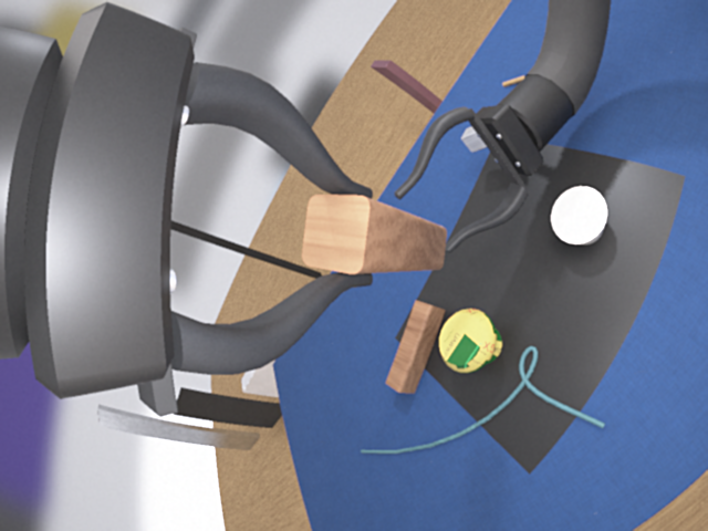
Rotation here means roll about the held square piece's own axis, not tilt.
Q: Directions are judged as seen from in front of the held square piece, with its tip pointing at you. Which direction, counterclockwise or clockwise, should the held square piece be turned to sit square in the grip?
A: clockwise
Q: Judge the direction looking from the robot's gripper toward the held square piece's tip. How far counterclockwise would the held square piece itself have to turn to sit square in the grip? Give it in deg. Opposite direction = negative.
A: 8
